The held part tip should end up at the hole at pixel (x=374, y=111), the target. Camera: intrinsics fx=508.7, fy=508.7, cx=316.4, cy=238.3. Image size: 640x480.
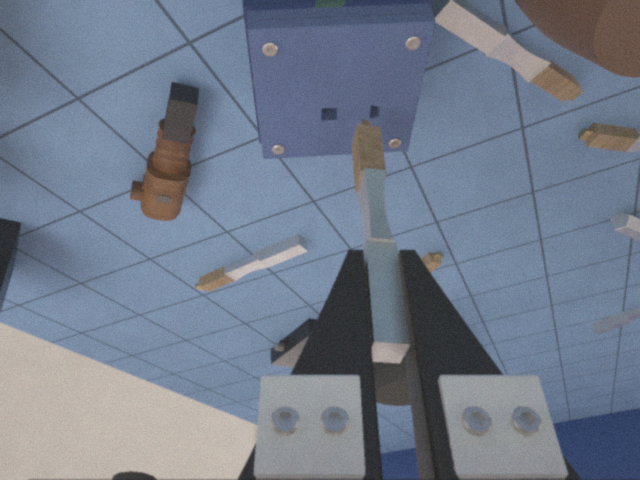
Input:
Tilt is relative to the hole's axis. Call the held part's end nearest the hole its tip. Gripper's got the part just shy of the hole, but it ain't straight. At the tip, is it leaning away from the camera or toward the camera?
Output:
Away

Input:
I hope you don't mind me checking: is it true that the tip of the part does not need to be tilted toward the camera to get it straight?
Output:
No

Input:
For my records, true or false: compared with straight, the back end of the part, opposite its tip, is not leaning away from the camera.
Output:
True

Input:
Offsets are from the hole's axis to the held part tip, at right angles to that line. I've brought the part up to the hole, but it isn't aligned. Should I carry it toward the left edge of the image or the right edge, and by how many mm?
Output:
The right edge, 4 mm

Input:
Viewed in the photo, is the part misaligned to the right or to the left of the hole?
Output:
Left

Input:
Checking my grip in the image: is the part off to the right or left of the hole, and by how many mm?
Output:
Left, 4 mm

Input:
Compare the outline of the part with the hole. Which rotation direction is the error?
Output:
Clockwise

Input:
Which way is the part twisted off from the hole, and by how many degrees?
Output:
Clockwise, 8°

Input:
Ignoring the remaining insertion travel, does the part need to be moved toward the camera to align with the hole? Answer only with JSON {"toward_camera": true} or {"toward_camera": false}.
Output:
{"toward_camera": false}

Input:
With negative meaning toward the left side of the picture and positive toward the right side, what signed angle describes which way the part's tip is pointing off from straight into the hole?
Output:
+3°
